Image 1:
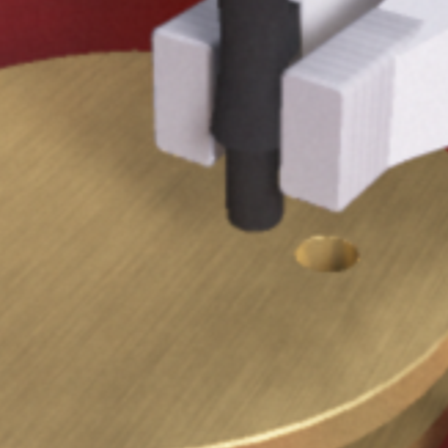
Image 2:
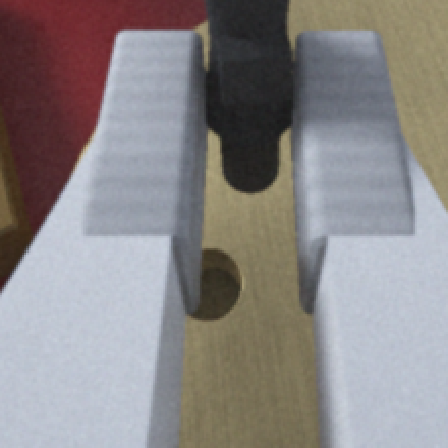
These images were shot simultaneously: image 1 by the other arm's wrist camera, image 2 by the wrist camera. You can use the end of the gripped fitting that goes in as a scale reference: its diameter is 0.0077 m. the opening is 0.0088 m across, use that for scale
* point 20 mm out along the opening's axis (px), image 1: [333, 132]
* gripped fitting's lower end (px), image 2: [250, 168]
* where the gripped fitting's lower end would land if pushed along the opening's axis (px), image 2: [250, 204]
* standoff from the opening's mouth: 10.4 mm

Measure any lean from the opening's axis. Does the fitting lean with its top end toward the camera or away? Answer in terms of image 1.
toward

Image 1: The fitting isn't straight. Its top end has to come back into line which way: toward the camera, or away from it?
away
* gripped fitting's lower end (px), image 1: [255, 216]
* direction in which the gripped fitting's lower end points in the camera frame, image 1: [-0.02, 0.83, 0.56]
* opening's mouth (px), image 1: [327, 253]
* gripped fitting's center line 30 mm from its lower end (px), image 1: [253, 17]
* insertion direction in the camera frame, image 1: [-0.03, 0.85, 0.52]
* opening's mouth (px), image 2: [209, 283]
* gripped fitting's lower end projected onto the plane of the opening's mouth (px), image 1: [254, 278]

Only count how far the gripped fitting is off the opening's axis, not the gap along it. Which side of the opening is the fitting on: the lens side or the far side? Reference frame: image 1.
the lens side

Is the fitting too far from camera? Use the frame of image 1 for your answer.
No
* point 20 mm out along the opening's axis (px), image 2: [200, 214]

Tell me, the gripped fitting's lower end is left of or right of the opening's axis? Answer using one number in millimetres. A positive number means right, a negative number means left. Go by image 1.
-10.2

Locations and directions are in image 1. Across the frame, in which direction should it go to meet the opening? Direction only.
right
